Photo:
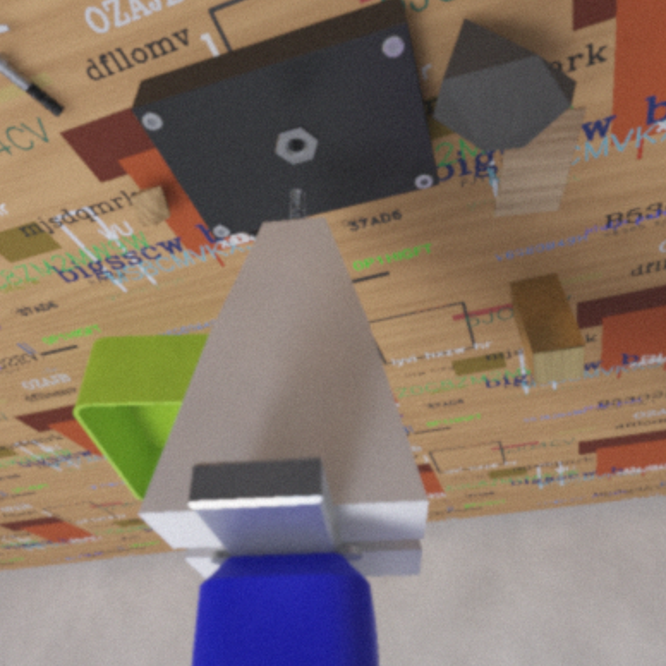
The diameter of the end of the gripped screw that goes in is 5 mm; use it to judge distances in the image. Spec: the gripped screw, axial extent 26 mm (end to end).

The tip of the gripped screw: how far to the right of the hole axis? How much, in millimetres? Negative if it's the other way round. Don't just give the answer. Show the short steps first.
Tip at (297, 194), hole at (296, 147)
Gap along the axis ≈ 25.8 mm
Pushed straight in, it lands at (297, 144)
Its miss has a component of 0.8 px to the right
Scale that way ≈ 2.85 px/mm
Offset = 0.8 / 2.85 = 0.3 mm
=> 0.3

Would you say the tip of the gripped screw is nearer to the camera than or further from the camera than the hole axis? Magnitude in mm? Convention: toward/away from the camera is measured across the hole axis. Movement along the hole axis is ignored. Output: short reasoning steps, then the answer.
Tip at (297, 194), hole at (296, 147)
Gap along the axis ≈ 25.8 mm
Pushed straight in, it lands at (297, 144)
Its miss has a component of 2.4 px nearer to the camera
Scale that way ≈ 2.33 px/mm
Offset = 2.4 / 2.33 = 1.0 mm
=> nearer, 1.0 mm
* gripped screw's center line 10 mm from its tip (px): (297, 215)
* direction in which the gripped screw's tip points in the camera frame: [0.00, -0.74, 0.67]
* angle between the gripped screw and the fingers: 0 degrees
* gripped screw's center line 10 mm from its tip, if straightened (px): (297, 215)
